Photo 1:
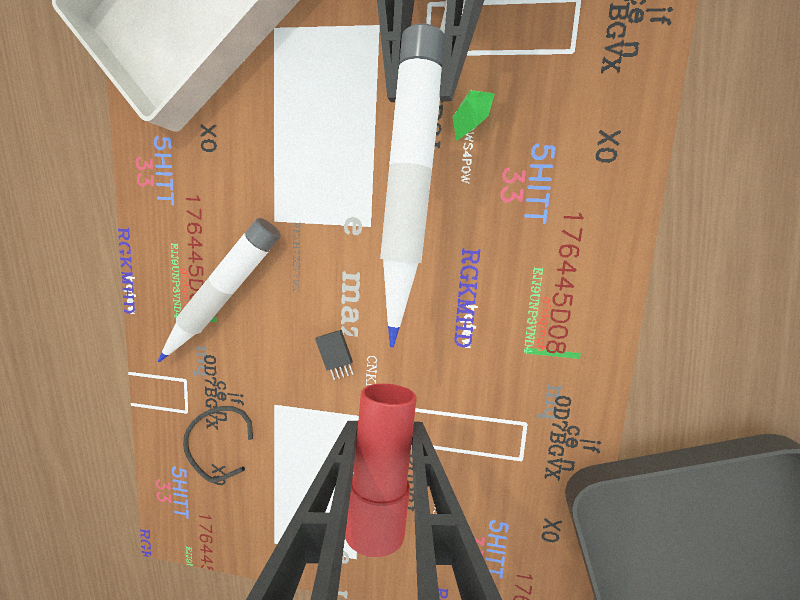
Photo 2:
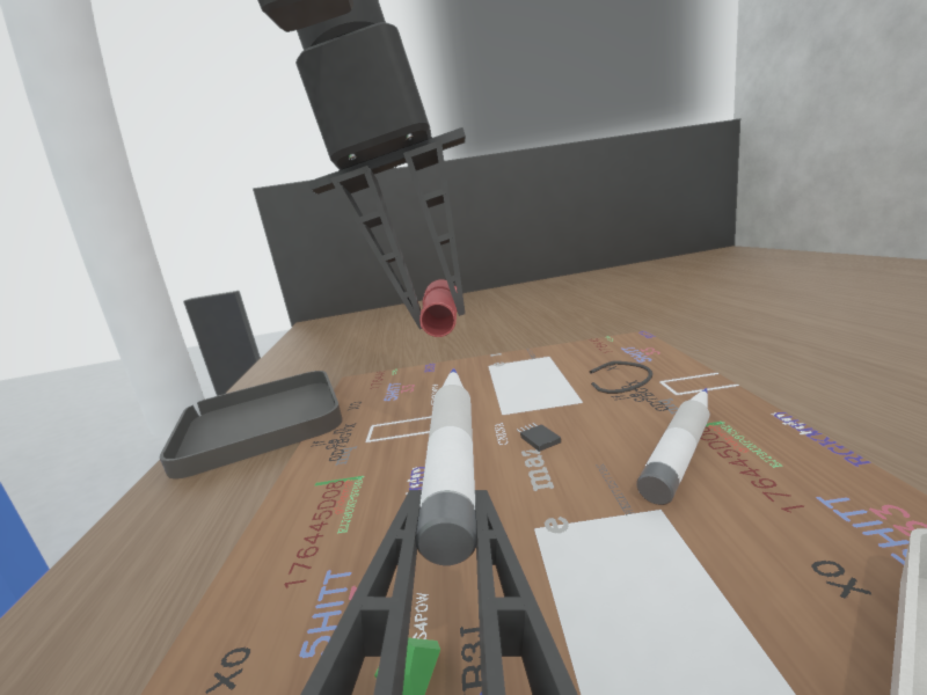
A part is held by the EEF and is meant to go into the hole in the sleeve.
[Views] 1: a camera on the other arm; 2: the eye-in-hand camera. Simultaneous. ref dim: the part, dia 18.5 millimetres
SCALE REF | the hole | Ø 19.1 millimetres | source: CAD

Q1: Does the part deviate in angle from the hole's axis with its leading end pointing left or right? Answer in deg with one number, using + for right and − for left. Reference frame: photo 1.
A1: 0
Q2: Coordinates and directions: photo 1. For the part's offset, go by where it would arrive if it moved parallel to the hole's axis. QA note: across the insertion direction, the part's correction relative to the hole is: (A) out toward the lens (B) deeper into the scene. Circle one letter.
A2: A
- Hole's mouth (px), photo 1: [388, 393]
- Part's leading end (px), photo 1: [391, 346]
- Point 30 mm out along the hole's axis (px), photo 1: [396, 317]
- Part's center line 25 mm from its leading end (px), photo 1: [397, 293]
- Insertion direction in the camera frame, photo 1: [-0.10, 0.99, 0.13]
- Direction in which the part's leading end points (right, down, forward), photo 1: [-0.11, 0.99, 0.14]
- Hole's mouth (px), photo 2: [437, 320]
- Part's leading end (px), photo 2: [453, 370]
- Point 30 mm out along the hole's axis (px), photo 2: [435, 336]
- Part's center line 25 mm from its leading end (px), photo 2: [452, 388]
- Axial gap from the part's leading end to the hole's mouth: 10.7 mm
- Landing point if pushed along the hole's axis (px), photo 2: [453, 363]
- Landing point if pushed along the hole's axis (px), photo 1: [389, 369]
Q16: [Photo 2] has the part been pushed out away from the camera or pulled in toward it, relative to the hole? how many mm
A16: pushed out away from the camera, 26.5 mm
